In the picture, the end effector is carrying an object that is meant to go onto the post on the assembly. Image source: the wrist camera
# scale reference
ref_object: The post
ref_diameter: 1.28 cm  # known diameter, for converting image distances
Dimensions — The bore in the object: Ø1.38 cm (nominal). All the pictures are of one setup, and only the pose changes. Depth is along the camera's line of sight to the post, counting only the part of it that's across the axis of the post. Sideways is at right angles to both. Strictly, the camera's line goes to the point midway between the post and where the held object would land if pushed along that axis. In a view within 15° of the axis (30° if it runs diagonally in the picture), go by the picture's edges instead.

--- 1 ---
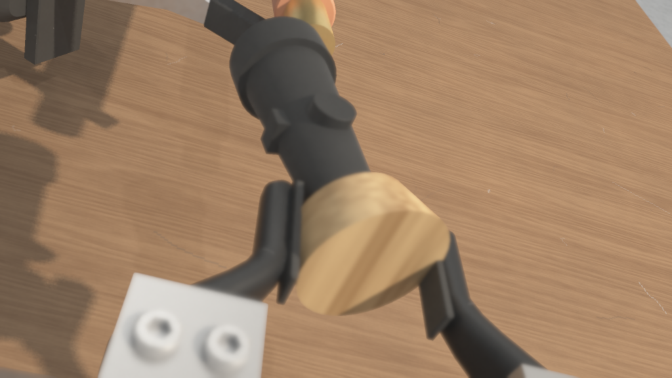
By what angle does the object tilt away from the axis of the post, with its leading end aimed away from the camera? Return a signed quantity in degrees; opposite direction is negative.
-5
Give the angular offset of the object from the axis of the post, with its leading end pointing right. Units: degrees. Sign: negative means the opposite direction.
-10
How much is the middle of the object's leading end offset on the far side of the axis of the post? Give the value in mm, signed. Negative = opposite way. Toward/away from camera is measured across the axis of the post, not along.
-5.6
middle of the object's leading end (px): (277, 60)
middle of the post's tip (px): (312, 45)

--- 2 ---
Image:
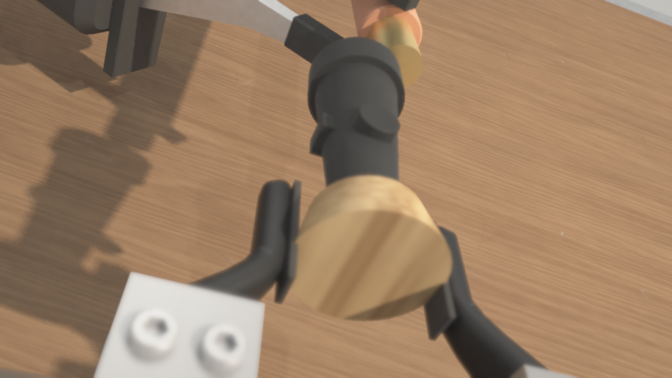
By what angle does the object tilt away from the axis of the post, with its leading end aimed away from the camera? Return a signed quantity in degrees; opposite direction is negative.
0
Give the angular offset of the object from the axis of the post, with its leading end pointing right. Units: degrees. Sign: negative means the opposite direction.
2
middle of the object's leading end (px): (354, 79)
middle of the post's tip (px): (399, 67)

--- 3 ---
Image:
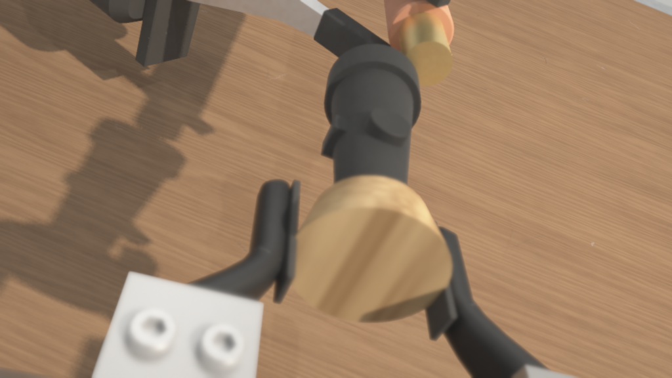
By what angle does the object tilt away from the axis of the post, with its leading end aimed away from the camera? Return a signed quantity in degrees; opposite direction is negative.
1
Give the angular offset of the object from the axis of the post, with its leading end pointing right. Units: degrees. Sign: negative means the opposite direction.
2
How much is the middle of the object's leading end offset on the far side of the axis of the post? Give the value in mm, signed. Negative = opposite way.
3.5
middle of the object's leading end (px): (372, 86)
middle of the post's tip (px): (428, 64)

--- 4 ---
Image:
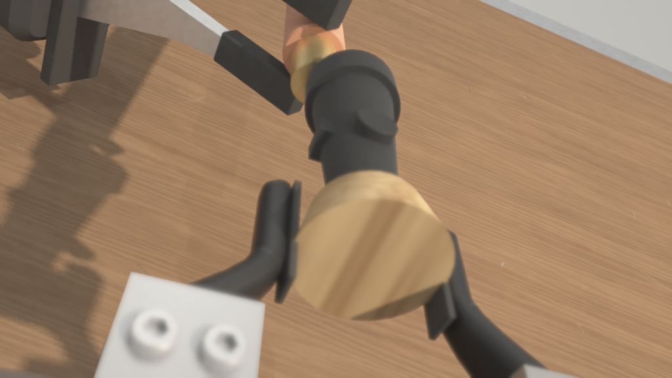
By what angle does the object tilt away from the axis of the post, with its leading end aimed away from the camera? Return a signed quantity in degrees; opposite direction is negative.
1
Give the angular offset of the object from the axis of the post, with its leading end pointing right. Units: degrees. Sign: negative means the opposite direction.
0
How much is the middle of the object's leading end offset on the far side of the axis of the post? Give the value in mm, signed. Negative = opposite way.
3.0
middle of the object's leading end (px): (350, 92)
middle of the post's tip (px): (314, 84)

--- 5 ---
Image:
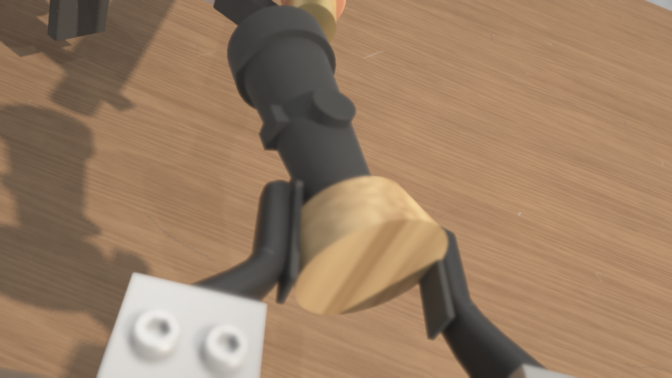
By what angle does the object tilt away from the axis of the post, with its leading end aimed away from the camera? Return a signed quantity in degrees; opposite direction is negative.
-8
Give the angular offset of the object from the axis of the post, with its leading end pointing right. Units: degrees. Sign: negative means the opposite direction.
-20
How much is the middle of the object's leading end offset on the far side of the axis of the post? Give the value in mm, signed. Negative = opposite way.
2.5
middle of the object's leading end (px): (275, 48)
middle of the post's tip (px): (311, 27)

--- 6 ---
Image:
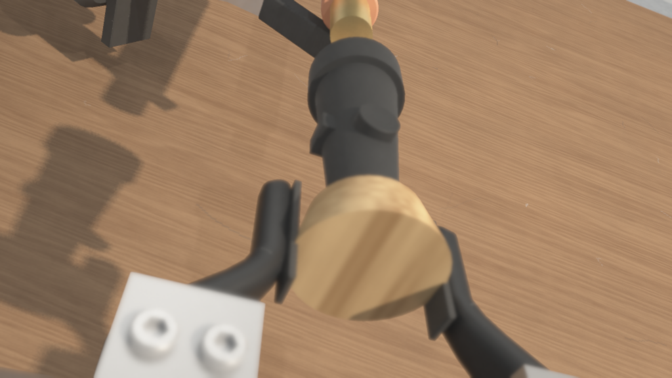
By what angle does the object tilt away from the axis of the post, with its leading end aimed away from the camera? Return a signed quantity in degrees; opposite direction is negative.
0
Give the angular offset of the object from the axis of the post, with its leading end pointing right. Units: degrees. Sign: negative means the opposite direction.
0
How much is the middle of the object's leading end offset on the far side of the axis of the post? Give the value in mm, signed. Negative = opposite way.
0.0
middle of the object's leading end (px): (354, 79)
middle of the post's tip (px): (351, 36)

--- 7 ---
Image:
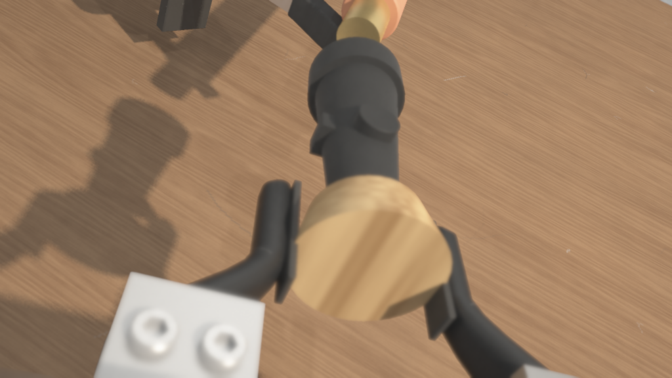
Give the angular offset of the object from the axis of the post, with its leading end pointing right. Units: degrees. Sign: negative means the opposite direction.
-13
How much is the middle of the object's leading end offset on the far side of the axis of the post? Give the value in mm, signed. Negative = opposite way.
1.4
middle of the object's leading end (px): (354, 79)
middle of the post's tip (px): (358, 38)
